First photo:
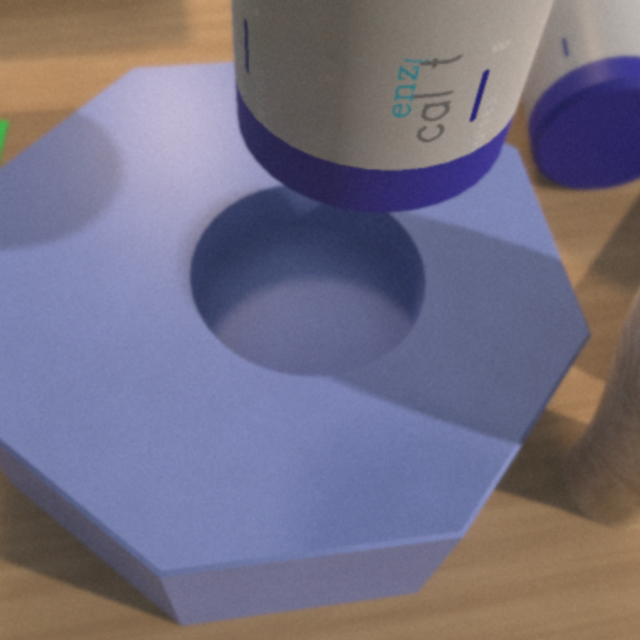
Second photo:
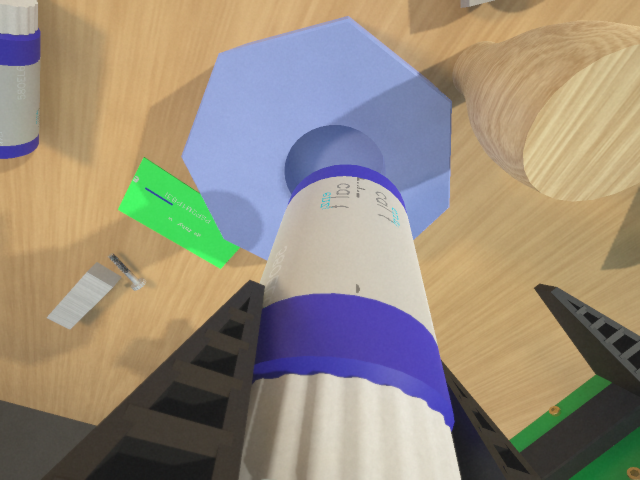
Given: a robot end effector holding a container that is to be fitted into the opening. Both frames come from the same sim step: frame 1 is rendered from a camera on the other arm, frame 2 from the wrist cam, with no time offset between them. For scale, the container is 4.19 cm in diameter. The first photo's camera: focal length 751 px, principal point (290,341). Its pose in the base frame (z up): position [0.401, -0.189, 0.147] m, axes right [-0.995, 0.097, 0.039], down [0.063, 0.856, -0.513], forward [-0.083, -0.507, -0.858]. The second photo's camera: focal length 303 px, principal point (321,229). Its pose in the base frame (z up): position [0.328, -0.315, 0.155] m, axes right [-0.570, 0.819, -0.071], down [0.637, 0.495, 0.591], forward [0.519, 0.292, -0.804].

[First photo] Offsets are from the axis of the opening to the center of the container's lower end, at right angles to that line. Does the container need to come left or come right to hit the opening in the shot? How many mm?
Left, 7.3 mm
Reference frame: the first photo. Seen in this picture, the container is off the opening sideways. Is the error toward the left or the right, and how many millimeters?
Toward the right, 7.3 mm
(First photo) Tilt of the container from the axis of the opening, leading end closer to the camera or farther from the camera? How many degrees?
1° closer
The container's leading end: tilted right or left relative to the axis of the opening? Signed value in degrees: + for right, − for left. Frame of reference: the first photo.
1
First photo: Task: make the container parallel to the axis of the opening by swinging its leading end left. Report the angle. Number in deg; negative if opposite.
1
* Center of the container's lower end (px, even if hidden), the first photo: (369,121)
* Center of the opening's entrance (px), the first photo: (308,272)
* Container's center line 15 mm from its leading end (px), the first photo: (381,38)
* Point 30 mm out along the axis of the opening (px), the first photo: (318,169)
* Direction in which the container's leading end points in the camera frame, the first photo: [-0.02, 0.53, 0.85]
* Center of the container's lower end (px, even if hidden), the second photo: (345,216)
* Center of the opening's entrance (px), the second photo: (334,175)
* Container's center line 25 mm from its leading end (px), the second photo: (342,263)
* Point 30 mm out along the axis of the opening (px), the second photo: (331,209)
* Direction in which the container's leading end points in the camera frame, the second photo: [0.10, -0.59, 0.80]
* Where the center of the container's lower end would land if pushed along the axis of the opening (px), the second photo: (346,166)
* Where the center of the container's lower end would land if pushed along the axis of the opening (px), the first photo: (343,276)
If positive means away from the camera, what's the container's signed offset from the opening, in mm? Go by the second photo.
-5.0 mm
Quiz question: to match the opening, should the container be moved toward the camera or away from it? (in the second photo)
Away from it
